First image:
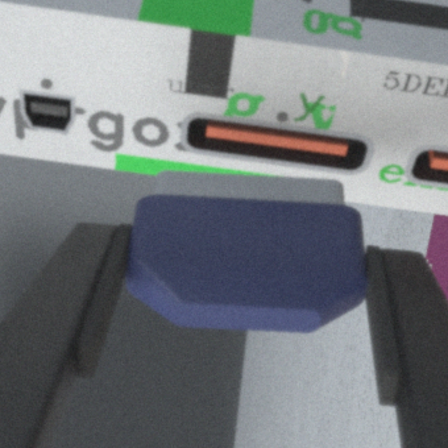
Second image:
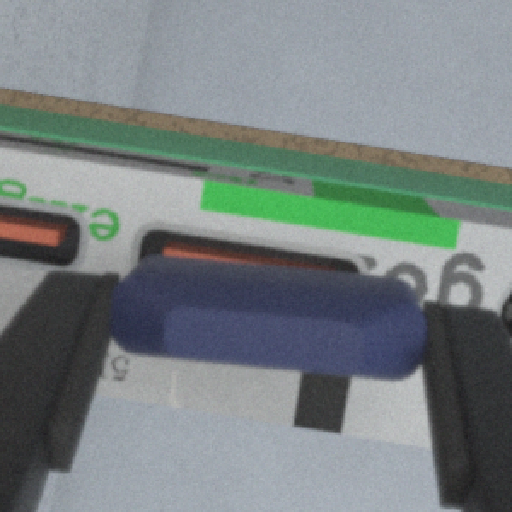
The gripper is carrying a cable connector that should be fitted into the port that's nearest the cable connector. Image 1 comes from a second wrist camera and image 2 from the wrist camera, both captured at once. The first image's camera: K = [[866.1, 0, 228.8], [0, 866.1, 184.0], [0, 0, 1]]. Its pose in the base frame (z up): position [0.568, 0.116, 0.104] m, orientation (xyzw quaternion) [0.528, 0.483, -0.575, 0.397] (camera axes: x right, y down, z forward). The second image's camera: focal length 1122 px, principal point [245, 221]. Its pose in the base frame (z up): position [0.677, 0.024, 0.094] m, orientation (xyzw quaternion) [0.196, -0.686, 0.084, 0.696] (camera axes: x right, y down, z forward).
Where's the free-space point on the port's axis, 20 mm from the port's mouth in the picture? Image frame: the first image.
[271, 227]
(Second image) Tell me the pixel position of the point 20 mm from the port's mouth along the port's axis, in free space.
[242, 300]
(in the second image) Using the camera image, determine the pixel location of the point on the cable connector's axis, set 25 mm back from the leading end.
[263, 336]
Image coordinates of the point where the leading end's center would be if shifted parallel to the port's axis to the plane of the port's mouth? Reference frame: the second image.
[277, 274]
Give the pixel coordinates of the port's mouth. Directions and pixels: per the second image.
[248, 270]
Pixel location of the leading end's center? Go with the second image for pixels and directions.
[276, 291]
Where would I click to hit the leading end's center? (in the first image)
[249, 188]
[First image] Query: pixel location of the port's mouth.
[276, 144]
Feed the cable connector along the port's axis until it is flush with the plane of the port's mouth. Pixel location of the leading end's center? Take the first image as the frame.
[253, 141]
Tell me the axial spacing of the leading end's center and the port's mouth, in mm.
11.7 mm
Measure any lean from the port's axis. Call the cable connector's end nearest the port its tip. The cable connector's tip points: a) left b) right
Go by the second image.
b
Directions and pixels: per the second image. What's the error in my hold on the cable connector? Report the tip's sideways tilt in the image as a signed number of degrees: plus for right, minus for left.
2°
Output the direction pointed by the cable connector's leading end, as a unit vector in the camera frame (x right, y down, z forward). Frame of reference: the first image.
[0.04, -0.71, 0.70]
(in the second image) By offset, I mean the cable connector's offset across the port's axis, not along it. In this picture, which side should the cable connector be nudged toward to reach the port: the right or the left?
It should be nudged toward the left.
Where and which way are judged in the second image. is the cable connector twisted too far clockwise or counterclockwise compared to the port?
counterclockwise
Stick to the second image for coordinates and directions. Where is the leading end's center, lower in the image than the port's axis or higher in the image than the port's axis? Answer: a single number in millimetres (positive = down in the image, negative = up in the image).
0.5
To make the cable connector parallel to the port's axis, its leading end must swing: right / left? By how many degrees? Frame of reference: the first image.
Right, 2 degrees
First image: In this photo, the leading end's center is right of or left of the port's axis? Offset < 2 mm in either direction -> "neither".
Left
